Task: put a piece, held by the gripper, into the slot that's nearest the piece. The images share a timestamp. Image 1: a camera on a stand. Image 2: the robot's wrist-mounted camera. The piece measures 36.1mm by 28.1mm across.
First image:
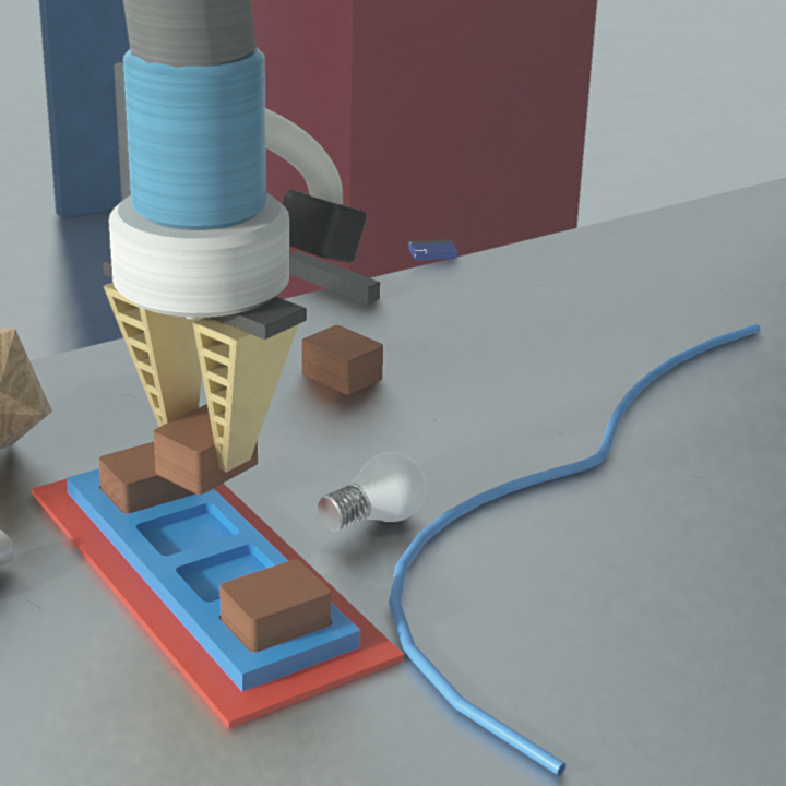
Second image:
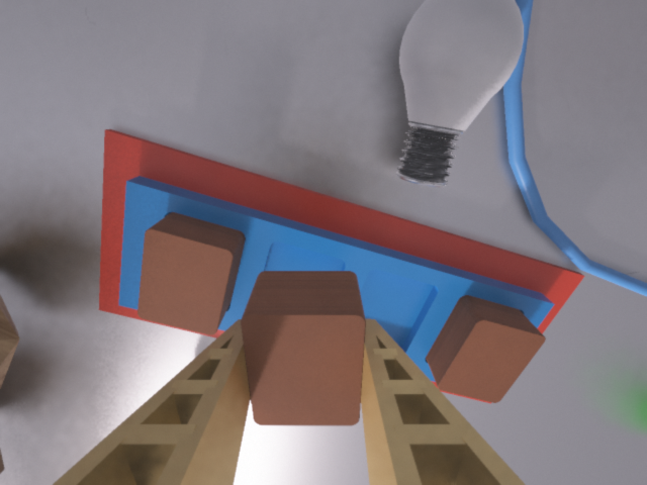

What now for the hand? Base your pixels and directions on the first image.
Roll the piece 17° clockwise, as seen from its back end. Shift the piece 9.4 mm to the left and 0.8 mm toward the viewer. Then guide it straight in.

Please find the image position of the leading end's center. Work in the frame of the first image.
x=207, y=468

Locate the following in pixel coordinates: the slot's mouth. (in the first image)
x=187, y=528

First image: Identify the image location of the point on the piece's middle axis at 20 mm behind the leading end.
x=205, y=427

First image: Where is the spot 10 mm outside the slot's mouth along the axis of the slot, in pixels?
x=186, y=509

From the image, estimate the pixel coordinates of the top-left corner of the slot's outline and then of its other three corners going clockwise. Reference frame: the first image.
x=133, y=525, x=210, y=501, x=241, y=532, x=163, y=557

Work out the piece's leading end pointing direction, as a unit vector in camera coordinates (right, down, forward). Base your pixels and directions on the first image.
[-0.03, 0.89, 0.46]

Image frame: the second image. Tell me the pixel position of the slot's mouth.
x=297, y=291

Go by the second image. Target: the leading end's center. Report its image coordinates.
x=308, y=323

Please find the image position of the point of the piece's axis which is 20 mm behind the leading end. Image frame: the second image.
x=304, y=374

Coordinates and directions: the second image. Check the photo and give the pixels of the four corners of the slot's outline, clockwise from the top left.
x=271, y=239, x=347, y=261, x=318, y=336, x=250, y=319

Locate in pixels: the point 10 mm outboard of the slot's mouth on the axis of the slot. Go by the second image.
x=295, y=306

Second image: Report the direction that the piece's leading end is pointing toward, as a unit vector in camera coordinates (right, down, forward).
[0.00, -0.41, 0.91]

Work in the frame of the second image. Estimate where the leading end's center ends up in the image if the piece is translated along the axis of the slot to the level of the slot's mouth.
x=311, y=275

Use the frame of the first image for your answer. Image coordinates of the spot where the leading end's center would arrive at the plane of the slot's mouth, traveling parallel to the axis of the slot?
x=209, y=526
